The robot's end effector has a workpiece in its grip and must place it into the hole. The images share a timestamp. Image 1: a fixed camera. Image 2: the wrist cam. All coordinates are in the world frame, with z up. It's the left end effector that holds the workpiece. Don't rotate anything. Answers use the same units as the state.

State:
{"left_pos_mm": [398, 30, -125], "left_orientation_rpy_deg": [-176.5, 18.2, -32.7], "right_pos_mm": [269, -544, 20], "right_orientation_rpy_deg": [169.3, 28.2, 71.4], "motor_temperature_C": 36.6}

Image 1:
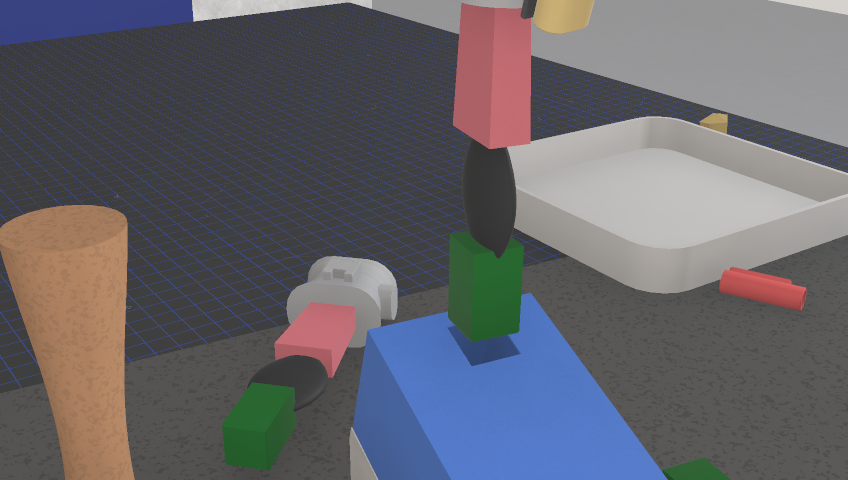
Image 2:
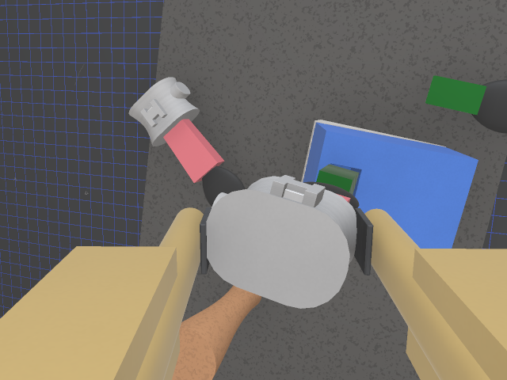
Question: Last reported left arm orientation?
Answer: [-176.5, 18.2, -32.7]
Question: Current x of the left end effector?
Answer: 398
